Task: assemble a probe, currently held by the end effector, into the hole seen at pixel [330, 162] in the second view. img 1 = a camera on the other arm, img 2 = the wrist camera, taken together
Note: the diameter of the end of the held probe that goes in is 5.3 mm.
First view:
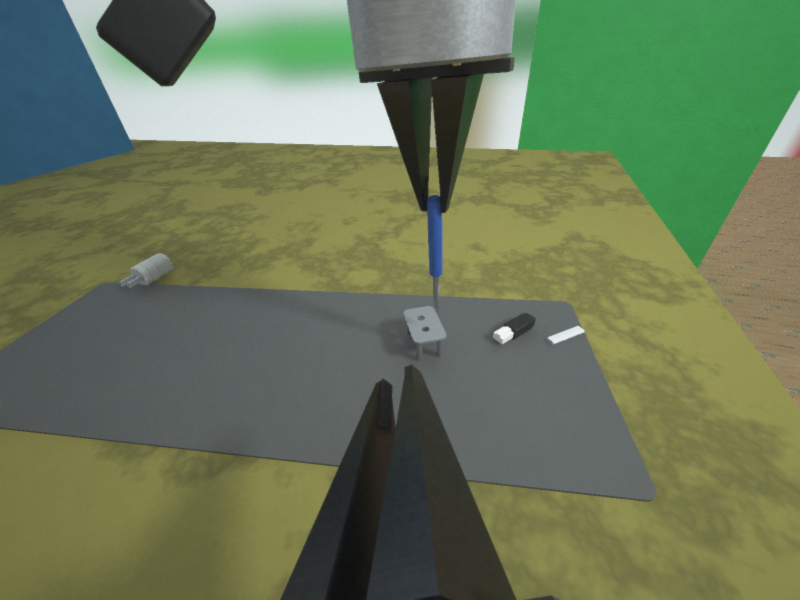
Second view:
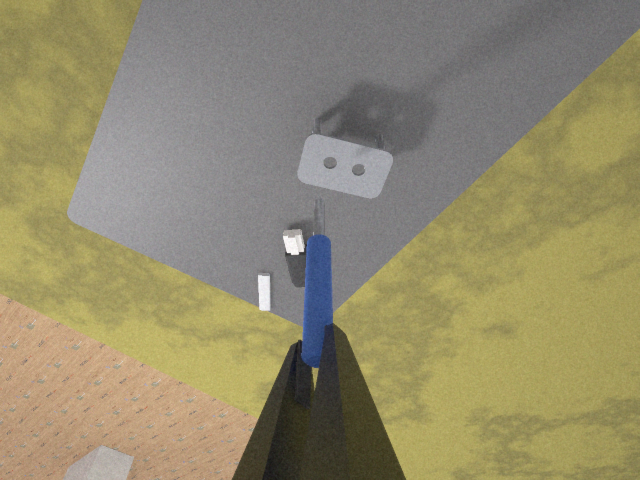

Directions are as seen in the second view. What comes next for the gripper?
Shift the probe 4.6 mm right and 8.4 mm toward the camera. Then slide it straight in.
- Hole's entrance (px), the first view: [425, 329]
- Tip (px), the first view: [436, 313]
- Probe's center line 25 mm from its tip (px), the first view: [436, 289]
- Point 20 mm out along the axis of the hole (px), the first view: [425, 311]
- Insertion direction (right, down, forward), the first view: [0.04, 0.80, 0.60]
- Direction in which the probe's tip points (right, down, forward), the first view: [0.08, 0.81, 0.58]
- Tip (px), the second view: [319, 195]
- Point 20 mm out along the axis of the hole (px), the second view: [329, 182]
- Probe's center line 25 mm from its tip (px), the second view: [319, 223]
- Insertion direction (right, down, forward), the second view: [0.04, -0.63, 0.77]
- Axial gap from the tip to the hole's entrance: 18.6 mm
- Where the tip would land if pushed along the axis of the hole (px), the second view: [320, 176]
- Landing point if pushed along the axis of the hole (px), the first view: [436, 329]
